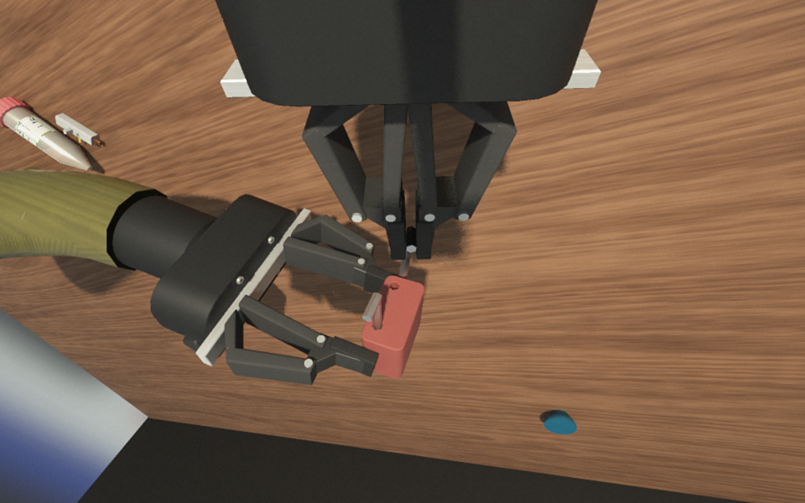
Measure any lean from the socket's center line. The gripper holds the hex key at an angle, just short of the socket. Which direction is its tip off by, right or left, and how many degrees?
Left, 6 degrees
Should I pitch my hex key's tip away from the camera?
Yes.
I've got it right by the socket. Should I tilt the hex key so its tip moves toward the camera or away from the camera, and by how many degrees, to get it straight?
Tip away from the camera, 4°
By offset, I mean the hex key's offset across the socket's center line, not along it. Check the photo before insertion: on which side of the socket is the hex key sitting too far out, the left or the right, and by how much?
The right, 5 mm
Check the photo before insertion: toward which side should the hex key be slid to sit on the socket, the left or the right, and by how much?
The left, 5 mm
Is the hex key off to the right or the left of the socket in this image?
The right
